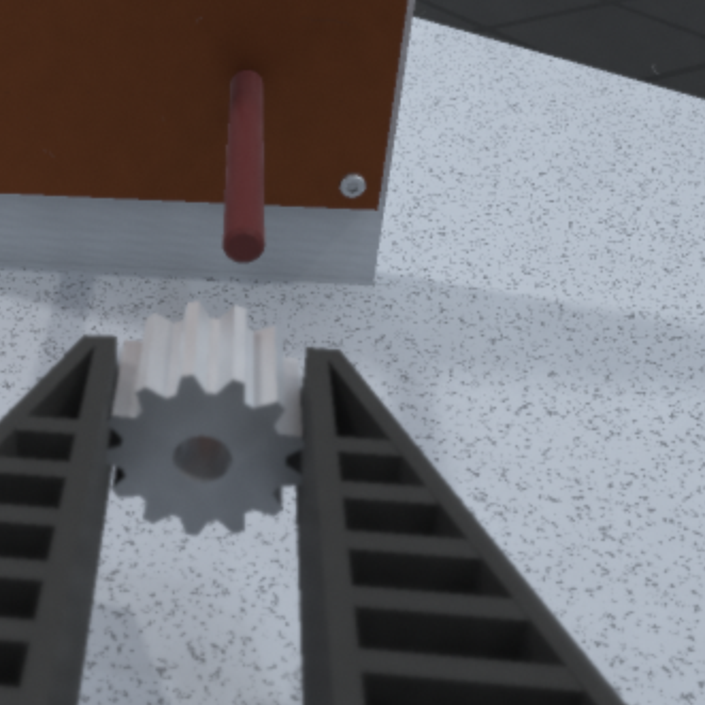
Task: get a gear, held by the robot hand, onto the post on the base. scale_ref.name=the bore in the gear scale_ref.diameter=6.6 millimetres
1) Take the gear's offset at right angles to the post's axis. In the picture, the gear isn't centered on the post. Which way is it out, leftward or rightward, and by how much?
Leftward, 4 mm
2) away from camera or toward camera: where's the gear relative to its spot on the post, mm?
away from camera, 4 mm
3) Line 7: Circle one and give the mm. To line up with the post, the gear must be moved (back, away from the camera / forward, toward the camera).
Forward, toward the camera, 4 mm
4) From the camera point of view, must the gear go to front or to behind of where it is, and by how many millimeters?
To front, 4 mm
